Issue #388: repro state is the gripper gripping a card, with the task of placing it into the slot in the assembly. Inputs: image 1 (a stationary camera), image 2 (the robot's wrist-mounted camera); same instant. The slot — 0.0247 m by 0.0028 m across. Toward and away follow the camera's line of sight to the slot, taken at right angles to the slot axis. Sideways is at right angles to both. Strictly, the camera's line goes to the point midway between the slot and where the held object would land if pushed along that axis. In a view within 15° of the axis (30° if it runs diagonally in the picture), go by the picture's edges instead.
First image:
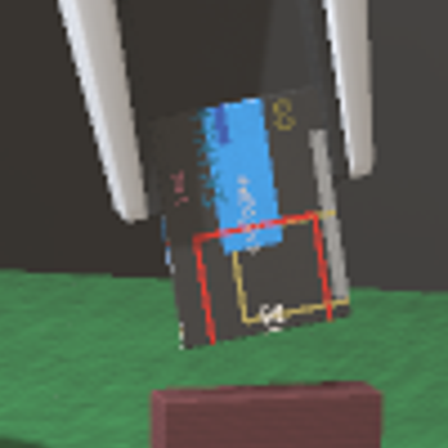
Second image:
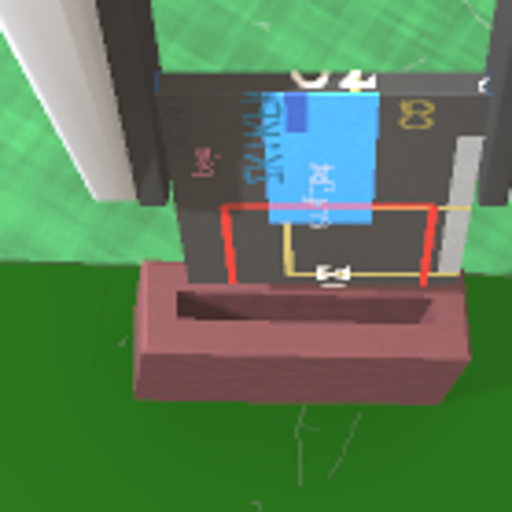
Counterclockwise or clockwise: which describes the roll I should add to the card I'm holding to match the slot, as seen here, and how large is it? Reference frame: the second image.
Counterclockwise, 3°.
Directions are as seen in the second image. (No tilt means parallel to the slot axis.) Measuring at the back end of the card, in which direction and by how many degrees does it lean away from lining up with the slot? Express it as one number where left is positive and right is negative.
+9°
